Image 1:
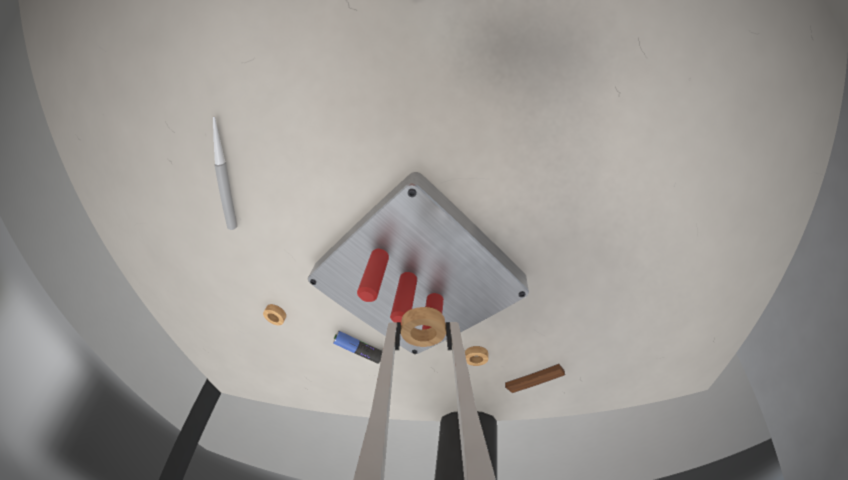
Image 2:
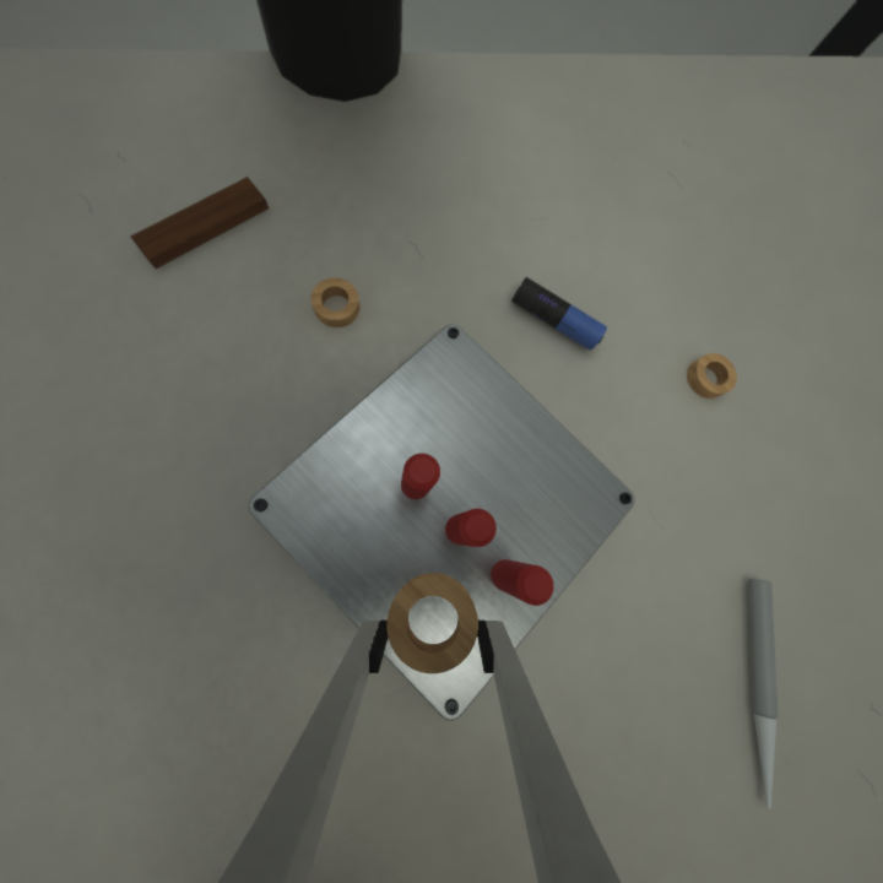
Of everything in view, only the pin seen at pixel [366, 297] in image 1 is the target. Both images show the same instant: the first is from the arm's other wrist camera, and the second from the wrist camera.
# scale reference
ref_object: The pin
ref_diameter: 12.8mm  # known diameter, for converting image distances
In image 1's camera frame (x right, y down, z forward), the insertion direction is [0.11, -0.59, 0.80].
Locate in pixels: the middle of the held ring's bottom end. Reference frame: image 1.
[423, 321]
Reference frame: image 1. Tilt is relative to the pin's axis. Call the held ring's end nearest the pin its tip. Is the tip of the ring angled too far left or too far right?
Too far left
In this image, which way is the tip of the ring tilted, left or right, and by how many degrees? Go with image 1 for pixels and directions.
Left, 6 degrees
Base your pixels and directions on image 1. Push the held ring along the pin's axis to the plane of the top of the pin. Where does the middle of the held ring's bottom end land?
[427, 295]
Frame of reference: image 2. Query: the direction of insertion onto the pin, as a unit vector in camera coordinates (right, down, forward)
[-0.12, 0.22, 0.97]
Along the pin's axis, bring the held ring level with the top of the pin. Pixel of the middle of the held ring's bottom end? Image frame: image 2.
[427, 605]
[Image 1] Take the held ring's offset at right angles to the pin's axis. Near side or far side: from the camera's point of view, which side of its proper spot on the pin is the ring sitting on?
Near side
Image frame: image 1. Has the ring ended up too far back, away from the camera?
No
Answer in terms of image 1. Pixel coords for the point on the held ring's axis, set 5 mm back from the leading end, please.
[423, 328]
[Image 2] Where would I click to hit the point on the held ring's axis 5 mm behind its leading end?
[432, 621]
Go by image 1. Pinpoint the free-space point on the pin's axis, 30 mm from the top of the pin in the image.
[353, 336]
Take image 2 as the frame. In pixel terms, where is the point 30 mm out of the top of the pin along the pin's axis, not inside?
[576, 599]
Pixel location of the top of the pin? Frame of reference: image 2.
[537, 585]
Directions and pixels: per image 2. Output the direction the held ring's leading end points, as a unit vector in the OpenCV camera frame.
[0.00, 0.20, 0.98]
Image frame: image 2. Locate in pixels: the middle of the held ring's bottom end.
[433, 617]
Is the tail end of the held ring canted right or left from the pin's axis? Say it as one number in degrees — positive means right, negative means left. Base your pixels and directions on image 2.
-7
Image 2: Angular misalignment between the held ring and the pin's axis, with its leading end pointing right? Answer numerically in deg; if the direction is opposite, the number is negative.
7
